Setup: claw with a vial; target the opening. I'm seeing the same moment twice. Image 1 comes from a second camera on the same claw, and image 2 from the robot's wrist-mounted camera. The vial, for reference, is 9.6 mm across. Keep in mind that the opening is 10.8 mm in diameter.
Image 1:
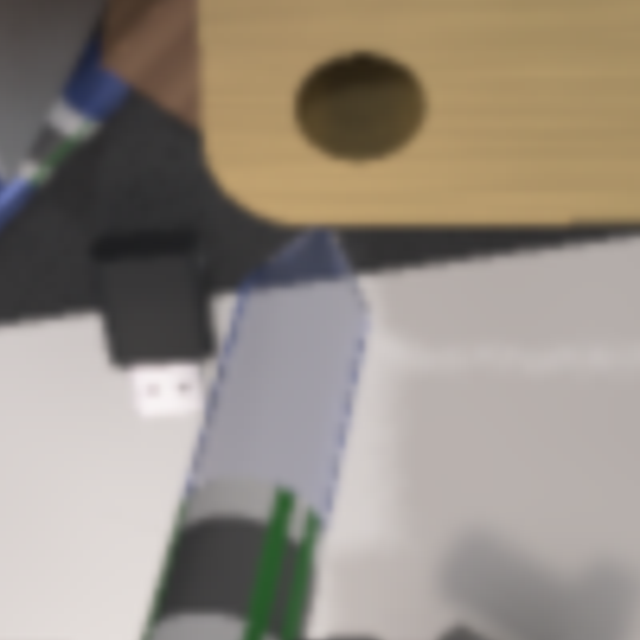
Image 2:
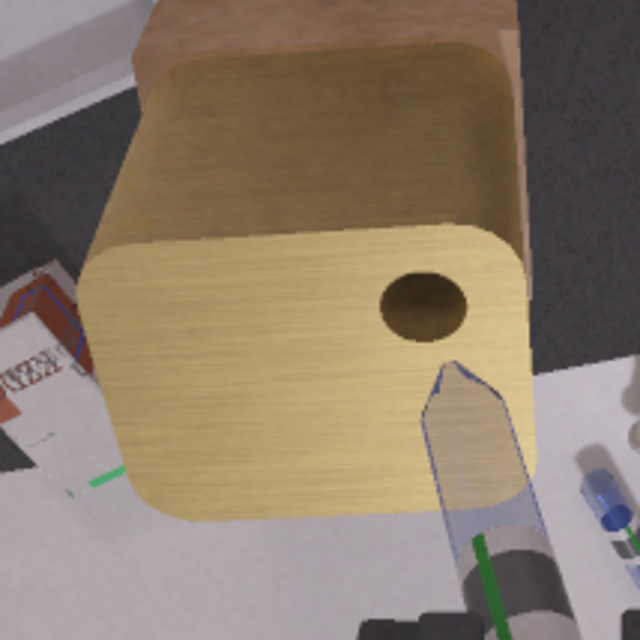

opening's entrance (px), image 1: (360, 108)
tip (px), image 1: (320, 239)
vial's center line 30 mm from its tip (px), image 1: (251, 526)
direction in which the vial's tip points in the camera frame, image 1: [0.17, -0.54, 0.82]
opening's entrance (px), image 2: (423, 307)
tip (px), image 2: (450, 368)
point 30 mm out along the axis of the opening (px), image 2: (419, 475)
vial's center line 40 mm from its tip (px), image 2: (525, 632)
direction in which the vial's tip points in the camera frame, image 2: [-0.25, -0.53, 0.81]
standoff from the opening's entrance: 14.6 mm
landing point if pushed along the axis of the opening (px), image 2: (451, 293)
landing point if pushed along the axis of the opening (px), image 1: (316, 128)
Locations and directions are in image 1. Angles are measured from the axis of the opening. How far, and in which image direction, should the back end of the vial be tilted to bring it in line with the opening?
10° to the right
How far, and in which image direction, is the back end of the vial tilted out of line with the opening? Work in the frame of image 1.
10° to the left
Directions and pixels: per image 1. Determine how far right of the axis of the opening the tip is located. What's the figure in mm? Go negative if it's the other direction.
-3.6
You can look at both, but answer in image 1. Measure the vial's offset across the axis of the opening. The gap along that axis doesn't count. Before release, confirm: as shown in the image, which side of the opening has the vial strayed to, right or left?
Left
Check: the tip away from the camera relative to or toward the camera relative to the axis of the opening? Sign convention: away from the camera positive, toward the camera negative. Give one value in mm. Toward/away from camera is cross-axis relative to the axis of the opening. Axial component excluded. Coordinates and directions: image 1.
1.8
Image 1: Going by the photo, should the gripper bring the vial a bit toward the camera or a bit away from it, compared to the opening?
A bit toward the camera, 1.8 mm.
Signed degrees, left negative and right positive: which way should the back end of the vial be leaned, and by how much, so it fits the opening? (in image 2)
-10°
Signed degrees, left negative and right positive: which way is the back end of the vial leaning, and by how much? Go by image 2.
+10°
